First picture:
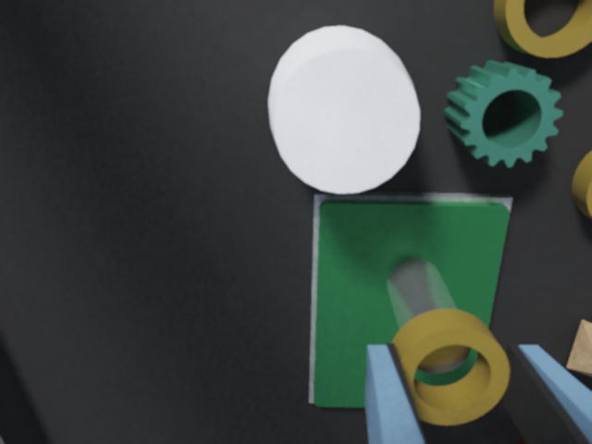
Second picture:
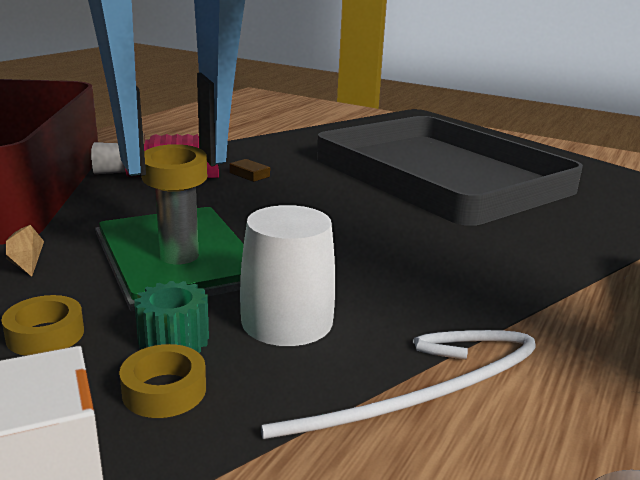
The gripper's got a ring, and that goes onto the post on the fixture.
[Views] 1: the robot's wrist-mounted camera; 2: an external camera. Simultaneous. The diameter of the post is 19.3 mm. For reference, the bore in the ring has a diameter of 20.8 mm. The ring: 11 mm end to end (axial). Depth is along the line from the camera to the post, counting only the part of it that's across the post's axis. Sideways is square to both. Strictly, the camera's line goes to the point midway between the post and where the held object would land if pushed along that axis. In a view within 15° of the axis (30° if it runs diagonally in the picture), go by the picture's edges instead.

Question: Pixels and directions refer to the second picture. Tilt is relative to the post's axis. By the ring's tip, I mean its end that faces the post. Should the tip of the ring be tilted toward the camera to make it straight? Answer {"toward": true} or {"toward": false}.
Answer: {"toward": true}
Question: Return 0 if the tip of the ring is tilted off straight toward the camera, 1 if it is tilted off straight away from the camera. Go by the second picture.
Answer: 1
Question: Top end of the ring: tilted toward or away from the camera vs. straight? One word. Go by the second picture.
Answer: toward
